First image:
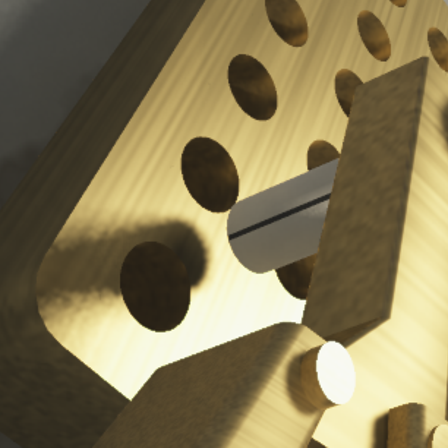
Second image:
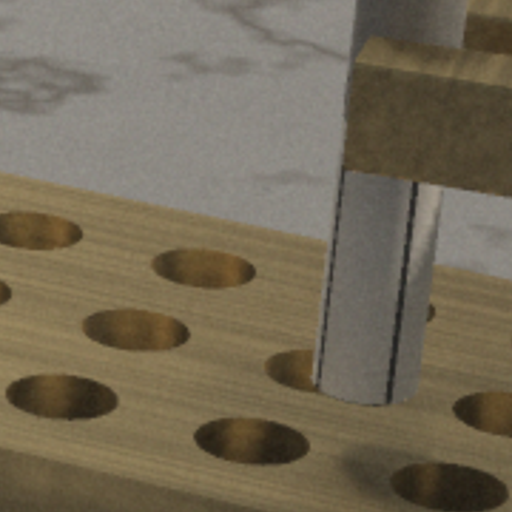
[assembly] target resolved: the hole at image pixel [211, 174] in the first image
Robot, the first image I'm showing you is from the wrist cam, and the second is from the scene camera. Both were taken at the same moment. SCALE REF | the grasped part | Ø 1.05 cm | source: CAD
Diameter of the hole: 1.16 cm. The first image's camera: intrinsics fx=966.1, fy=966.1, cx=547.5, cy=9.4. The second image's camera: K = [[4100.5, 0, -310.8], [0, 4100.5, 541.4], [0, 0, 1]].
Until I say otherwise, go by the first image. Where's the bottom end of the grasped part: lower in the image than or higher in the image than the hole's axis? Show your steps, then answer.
Tip at (251, 237), hole at (211, 174)
Gap along the axis ≈ 5.6 mm
Pushed straight in, it lands at (220, 249)
Its miss has a component of 73.1 px down in the image
Scale that way ≈ 7.1 px/mm
Offset = 73.1 / 7.1 = 10.3 mm
Answer: Lower
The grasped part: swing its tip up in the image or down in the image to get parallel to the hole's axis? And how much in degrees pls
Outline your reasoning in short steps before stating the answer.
Tip at (251, 237)
10 mm back along its center line: (309, 213)
If it were straight, that would be at (309, 213)
The difference has a component of 0.0 px up in the image
At about 7.49 px/mm, that's 0.0 / 7.49 = 0.0 mm
Its back end leans asin(0.0 / 10) = 0° that way
Answer: 0°
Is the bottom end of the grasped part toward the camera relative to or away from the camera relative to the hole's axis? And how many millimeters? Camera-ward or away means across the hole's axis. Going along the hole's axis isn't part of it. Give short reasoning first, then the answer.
The first image: tip at (251, 237), hole at (211, 174)
The second image: tip at (364, 386), hole at (251, 441)
Let g be the gap along the axis, d the offset away from the first image's camera, and s the offset downward in the first image
s ≈ 10.3 mm
In the first image it looks 1.6 mm out along the axis: 0.78 g + 0.62 d - 0.03 s = 1.6
In the second image it looks 10.4 mm across the axis (right is positive): -0.65 d + 0.76 s = 10.4
Solving: g = 5.6 mm, d = -4.0 mm
Answer: Toward, 4.0 mm
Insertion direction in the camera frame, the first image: [-0.87, 0.39, 0.30]
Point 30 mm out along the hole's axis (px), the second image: (282, 158)
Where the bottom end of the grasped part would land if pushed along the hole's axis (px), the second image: (358, 437)
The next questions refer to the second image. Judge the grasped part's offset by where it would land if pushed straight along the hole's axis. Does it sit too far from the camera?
Yes.
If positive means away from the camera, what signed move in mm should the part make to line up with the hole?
-3.8 mm
